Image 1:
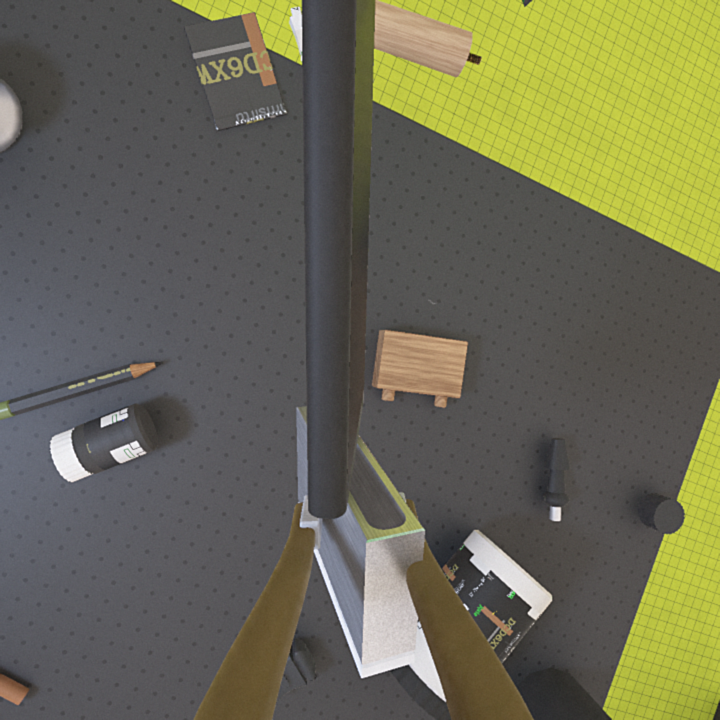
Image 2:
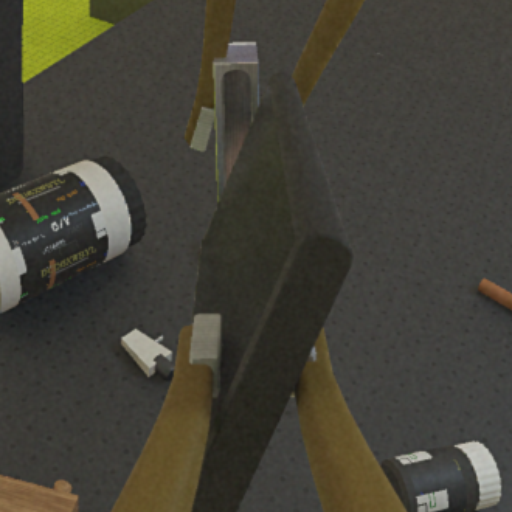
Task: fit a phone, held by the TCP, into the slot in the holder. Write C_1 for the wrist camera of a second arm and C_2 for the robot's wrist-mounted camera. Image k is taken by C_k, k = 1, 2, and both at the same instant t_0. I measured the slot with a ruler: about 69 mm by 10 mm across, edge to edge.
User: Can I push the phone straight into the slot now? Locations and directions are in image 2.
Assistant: Not yet. Twist the phone 23° anticlockwise, as seen from its tail end. Move the phone 0.3 cm to the left and 0.3 cm further from the camera. Then guide it straight in.
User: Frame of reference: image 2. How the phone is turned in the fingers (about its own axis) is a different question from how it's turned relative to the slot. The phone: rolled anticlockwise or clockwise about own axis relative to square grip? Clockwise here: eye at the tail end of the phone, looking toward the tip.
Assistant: Clockwise
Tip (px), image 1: [341, 444]
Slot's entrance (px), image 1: [348, 455]
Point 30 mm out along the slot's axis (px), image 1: [349, 361]
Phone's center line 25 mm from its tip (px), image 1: [342, 362]
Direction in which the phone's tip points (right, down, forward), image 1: [-0.02, 0.94, 0.35]
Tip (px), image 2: [247, 167]
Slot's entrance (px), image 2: [238, 169]
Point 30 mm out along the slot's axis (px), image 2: [238, 199]
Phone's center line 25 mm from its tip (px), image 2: [247, 192]
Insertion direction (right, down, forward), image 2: [-0.01, -0.23, 0.97]
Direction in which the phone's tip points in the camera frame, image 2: [-0.01, -0.23, 0.97]
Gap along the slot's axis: 0.6 cm
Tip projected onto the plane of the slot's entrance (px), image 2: [246, 162]
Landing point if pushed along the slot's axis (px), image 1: [340, 461]
